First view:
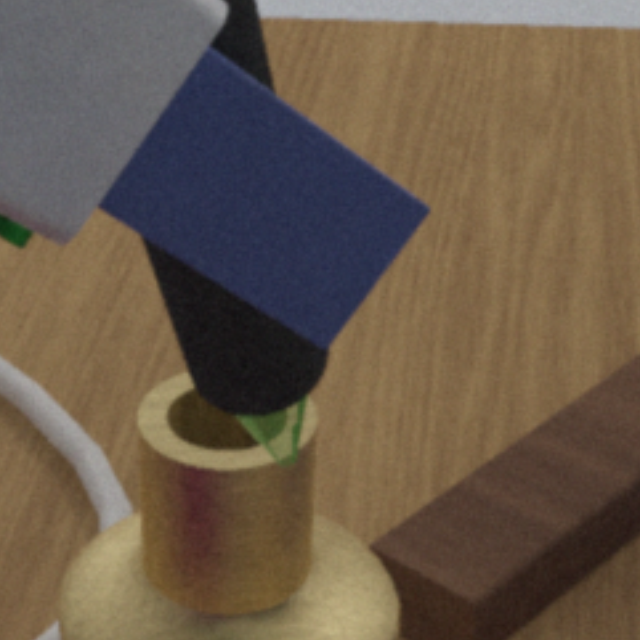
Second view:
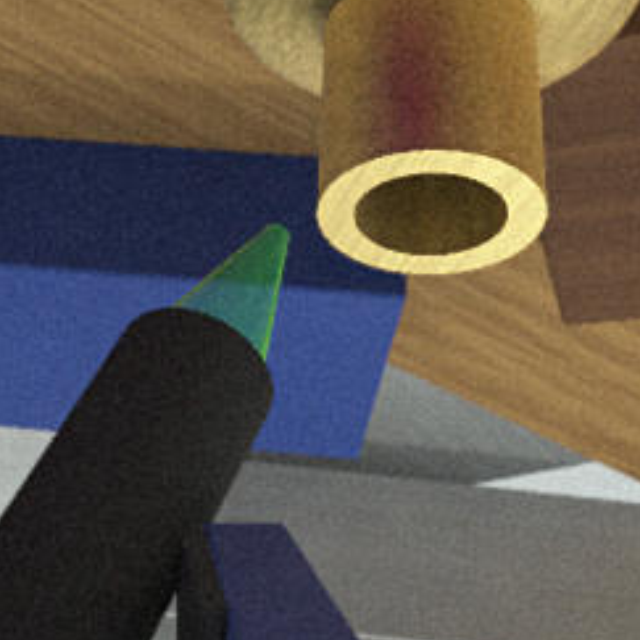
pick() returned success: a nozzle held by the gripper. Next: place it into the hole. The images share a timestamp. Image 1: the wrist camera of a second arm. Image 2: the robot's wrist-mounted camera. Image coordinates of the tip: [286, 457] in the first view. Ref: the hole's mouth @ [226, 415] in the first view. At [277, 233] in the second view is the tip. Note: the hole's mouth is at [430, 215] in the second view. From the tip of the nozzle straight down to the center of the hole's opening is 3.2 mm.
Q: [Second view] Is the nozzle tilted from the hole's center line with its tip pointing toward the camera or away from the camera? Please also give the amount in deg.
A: Away, 22.2 degrees
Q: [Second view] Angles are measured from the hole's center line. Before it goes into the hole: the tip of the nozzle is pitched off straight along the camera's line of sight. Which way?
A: Away from the lens
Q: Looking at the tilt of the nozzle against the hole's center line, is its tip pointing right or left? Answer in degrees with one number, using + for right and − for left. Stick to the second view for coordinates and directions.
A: 15.5
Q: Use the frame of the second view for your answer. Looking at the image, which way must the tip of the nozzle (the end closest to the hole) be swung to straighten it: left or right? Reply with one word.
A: left
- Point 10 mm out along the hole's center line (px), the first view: [226, 345]
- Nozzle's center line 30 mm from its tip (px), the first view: [246, 315]
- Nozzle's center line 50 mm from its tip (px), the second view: [57, 606]
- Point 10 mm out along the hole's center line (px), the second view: [430, 305]
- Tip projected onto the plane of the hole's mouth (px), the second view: [279, 205]
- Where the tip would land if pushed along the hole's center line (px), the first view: [285, 480]
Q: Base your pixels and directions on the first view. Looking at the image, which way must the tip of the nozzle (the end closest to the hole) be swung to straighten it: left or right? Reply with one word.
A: left
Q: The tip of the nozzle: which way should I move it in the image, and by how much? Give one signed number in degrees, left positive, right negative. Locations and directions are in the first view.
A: 8.6°
